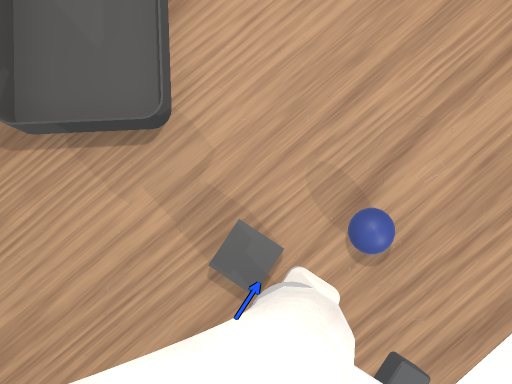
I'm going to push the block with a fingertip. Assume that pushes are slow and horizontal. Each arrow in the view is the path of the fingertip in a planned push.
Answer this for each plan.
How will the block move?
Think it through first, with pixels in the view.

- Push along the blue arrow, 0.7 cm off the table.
Center of mass: (246, 256)
Path: (236, 317) to (258, 284)
Looking along the push, its line passes 2.6 cm right of the center of mass.
Pushing on the right turns it counterclockwise.
Answer: It slides, and turns counterclockwise by about 20° (seen from above).
